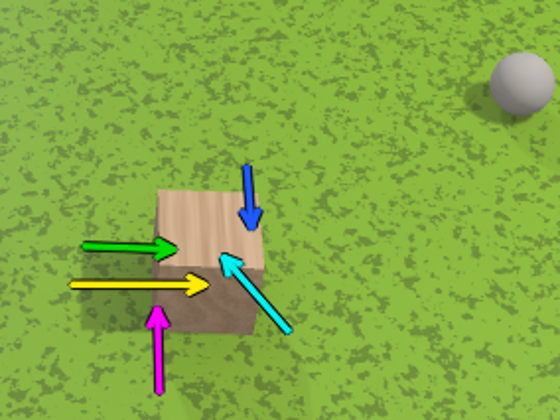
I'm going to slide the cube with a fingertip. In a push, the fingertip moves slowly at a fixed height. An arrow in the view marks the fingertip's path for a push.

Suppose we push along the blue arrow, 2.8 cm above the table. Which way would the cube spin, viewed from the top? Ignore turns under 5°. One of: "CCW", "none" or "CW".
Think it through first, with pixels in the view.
The push goes from (246, 167) to (251, 226).
In the view, it goes mostly down.
The center of mass is at (205, 262). Projected to the push's height, it's at (207, 251).
The push's line passes right of the center of mass.
Pushing down, right of the center of mass, turns it clockwise.
Answer: CW
